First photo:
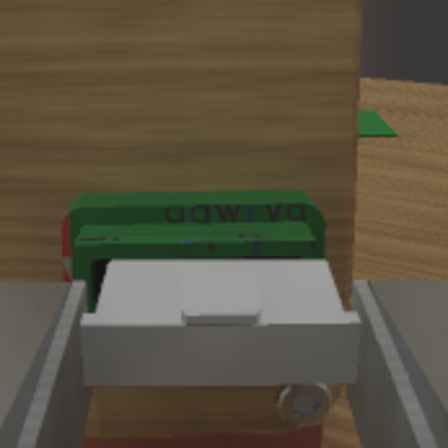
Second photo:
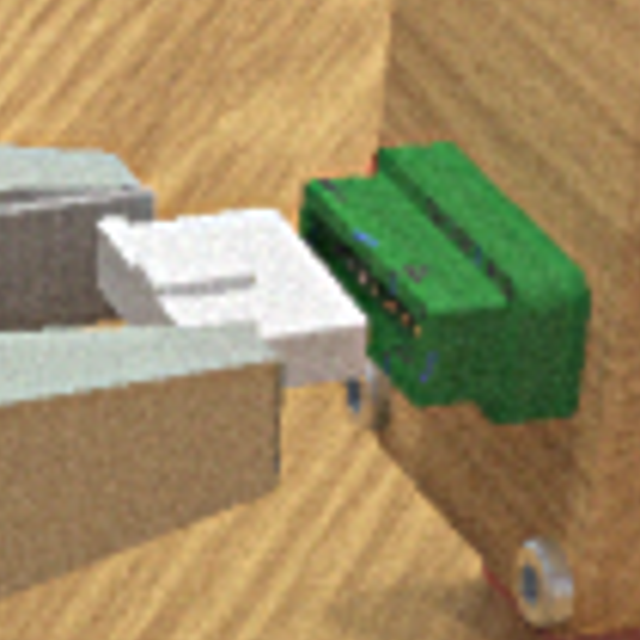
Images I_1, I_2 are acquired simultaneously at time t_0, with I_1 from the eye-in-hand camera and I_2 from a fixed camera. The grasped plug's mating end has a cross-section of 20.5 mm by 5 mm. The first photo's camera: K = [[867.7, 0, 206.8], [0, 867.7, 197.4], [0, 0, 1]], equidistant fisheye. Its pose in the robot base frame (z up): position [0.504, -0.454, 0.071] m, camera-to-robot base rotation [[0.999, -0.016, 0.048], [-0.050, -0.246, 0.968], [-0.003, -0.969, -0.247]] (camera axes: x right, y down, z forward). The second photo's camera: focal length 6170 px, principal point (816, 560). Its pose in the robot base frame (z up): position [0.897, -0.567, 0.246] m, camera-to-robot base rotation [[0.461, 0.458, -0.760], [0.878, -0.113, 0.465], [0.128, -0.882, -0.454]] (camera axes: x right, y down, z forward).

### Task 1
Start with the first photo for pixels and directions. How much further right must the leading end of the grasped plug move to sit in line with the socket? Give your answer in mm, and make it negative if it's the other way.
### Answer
-2.0

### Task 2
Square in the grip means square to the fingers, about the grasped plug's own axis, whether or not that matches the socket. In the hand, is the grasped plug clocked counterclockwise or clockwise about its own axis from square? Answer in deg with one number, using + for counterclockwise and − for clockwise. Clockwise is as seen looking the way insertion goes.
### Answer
0

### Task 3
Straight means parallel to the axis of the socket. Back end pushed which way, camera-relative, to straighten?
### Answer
Toward the camera.

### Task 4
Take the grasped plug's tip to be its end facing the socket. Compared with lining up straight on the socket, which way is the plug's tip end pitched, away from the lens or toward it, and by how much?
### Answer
Toward the lens, 3°

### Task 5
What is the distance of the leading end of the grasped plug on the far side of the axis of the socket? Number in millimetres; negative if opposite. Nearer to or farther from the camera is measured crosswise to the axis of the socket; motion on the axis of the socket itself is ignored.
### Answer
-1.3

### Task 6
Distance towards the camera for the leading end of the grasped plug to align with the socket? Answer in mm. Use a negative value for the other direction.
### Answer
-1.3

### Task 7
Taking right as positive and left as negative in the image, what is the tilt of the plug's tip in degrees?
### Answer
3°

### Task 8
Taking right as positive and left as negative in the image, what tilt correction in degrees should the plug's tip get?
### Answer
-3°
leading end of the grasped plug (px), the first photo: (217, 283)
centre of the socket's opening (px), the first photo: (196, 283)
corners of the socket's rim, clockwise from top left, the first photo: (90, 259), (302, 255), (300, 306), (92, 310)
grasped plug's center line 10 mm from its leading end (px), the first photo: (219, 331)
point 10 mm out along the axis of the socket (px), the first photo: (201, 322)
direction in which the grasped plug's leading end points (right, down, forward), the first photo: [0.00, -0.31, 0.95]
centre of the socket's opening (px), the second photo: (359, 293)
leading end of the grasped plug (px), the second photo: (320, 290)
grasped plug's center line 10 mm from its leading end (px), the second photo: (197, 307)
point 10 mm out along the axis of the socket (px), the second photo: (240, 305)
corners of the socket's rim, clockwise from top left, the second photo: (309, 204), (418, 319), (411, 383), (302, 267)
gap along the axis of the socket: 4.3 mm
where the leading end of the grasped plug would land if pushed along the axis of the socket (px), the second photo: (371, 285)
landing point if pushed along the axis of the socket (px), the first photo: (215, 269)

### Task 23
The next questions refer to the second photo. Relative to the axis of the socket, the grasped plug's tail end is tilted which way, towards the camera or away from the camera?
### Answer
away

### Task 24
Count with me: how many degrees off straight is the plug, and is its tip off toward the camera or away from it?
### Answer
4 degrees, toward the camera.

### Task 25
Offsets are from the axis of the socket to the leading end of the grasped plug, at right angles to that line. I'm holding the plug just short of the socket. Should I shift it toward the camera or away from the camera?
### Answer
I should shift it away from the camera.
